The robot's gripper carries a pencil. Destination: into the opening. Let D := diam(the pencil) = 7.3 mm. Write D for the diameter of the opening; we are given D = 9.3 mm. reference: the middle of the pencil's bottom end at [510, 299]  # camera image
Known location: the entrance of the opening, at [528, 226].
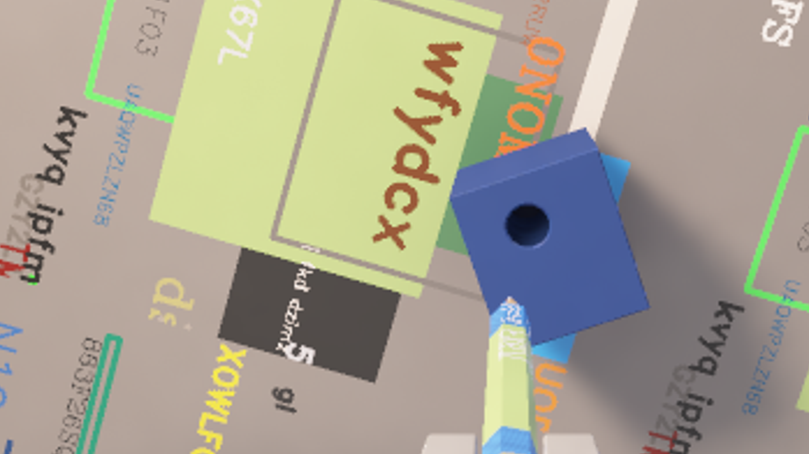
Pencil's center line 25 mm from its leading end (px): [510, 331]
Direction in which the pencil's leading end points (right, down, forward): [0.00, -0.17, 0.99]
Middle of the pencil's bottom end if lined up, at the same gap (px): [530, 252]
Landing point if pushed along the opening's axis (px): [510, 269]
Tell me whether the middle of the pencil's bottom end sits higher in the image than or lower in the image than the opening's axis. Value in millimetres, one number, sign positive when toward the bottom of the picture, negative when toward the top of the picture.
9
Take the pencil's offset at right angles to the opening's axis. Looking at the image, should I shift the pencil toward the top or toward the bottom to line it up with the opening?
Shift it toward the top of the image.
